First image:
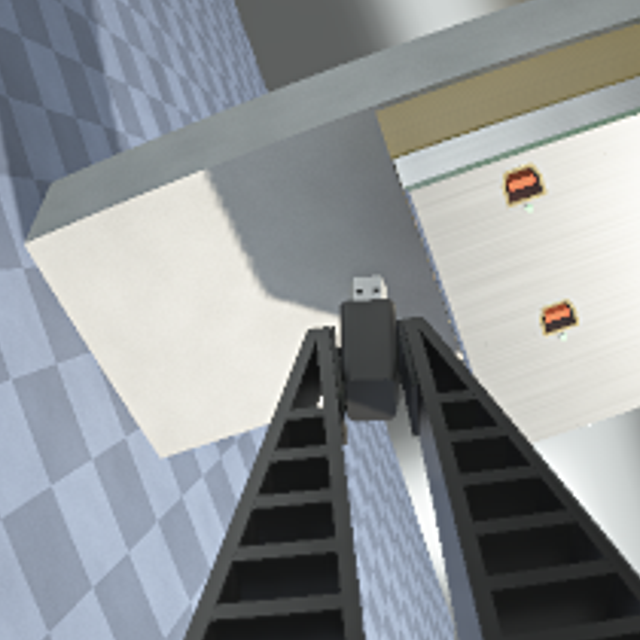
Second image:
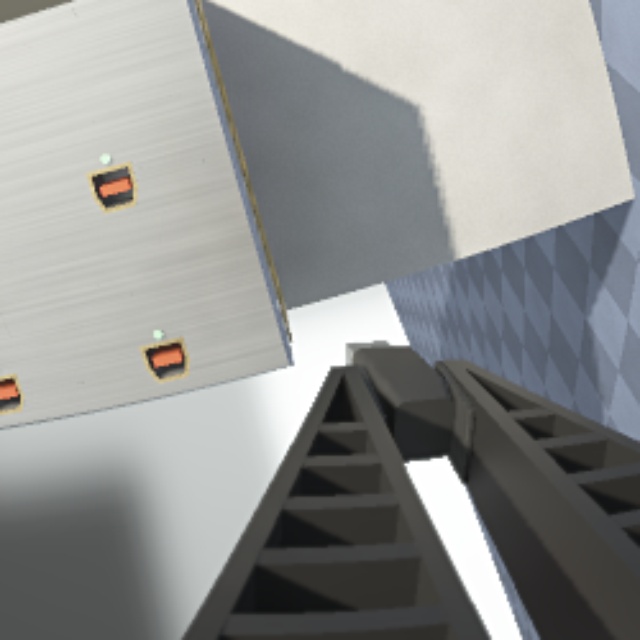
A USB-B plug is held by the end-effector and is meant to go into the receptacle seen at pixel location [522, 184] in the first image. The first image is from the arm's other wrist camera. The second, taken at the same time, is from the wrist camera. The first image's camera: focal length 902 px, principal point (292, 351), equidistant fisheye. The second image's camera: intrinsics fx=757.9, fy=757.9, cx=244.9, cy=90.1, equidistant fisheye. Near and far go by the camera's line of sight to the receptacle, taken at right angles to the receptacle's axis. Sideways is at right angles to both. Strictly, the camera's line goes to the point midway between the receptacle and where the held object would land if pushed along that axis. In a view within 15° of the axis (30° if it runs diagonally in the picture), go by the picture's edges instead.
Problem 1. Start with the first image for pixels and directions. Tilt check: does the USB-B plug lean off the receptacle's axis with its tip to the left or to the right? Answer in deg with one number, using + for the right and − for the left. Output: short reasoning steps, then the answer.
Tip at (367, 290)
30 mm back along its center line: (370, 380)
If it were straight, that would be at (384, 374)
The difference has a component of 15.3 px to the left
At about 5.27 px/mm, that's 15.3 / 5.27 = 2.9 mm
Its tail end leans asin(2.9 / 30) = 6° that way, so its tip points to the right
=> 6
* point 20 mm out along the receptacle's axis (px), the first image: (545, 223)
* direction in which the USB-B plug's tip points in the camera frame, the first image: [0.05, -0.62, 0.78]
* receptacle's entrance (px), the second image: (167, 361)
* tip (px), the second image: (365, 359)
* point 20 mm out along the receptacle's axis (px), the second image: (157, 395)
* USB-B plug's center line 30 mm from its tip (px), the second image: (411, 416)
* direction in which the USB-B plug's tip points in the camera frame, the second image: [-0.09, 0.03, 1.00]
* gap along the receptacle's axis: 24.8 mm
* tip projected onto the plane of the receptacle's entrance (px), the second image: (348, 321)
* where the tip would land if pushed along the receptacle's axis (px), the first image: (356, 235)
